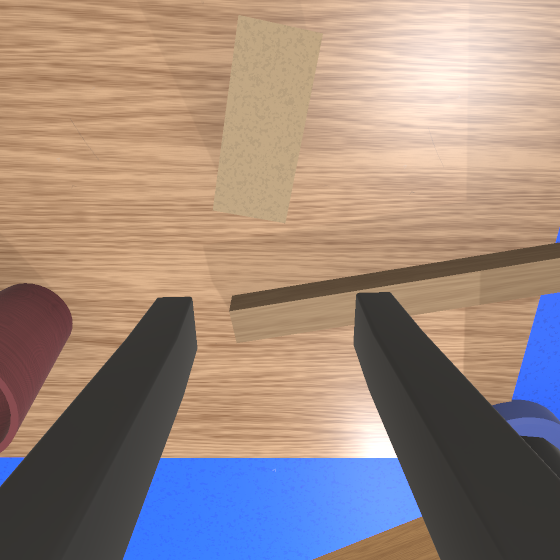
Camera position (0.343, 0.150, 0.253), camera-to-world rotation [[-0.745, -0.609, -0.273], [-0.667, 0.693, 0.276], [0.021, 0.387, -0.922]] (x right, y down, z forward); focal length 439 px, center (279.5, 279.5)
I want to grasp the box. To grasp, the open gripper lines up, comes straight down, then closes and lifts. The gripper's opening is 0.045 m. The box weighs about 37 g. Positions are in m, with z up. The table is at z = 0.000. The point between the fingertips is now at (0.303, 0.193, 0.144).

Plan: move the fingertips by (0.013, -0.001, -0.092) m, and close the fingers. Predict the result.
It's held firmly, and lifts cleanly.

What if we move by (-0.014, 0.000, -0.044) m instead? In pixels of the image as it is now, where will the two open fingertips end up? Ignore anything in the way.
(242, 290) and (360, 288)

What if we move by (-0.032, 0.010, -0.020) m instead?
(261, 368) and (389, 365)

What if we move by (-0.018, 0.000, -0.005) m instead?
(244, 349) and (392, 346)

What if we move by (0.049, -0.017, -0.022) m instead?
(106, 146) and (264, 144)
